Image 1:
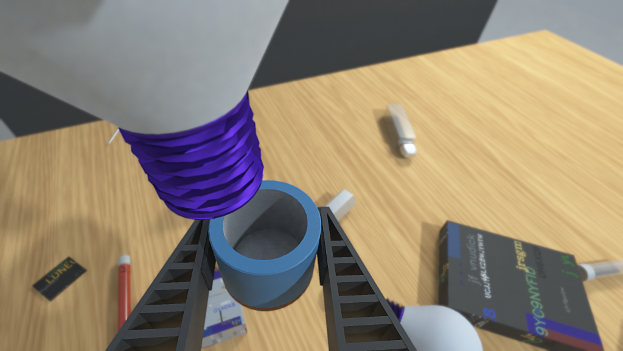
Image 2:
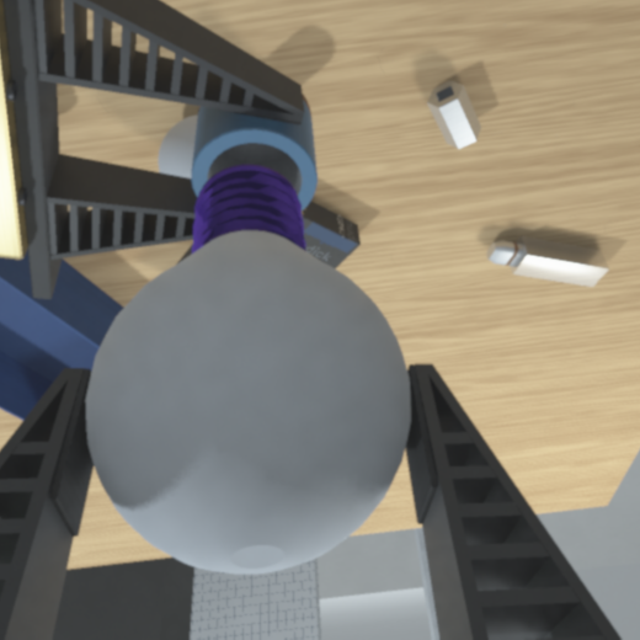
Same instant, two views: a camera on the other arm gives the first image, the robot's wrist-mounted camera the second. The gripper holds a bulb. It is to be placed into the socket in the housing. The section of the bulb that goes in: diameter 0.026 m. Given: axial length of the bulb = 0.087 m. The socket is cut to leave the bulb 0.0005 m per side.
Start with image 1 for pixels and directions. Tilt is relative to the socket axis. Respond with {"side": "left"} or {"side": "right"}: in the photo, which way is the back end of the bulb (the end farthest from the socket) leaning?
{"side": "left"}
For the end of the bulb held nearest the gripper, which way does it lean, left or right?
left
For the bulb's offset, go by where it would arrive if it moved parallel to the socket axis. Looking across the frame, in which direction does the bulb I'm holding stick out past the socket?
To the left.
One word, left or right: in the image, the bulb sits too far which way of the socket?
left
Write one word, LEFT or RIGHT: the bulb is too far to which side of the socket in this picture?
LEFT
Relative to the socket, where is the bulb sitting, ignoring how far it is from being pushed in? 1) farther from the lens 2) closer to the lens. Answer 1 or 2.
2
